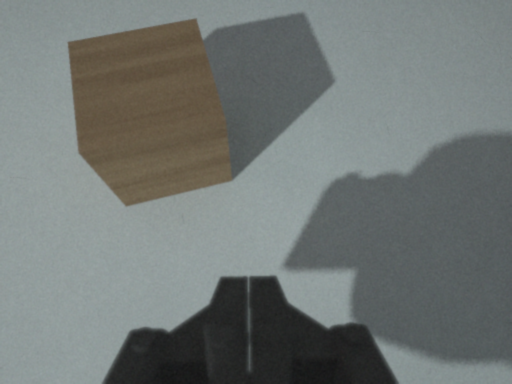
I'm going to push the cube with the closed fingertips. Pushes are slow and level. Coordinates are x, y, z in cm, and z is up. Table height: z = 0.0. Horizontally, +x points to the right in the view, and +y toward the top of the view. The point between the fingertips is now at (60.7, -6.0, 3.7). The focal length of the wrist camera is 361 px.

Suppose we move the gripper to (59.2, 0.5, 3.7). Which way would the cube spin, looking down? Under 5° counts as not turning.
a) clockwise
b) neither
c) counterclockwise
c

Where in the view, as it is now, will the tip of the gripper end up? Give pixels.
(204, 86)

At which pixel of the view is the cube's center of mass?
(158, 118)

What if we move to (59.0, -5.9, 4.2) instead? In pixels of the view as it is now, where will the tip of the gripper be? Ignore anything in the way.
(178, 287)

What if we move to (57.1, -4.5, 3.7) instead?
(113, 236)

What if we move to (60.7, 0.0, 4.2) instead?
(250, 86)

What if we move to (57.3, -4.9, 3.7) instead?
(118, 249)
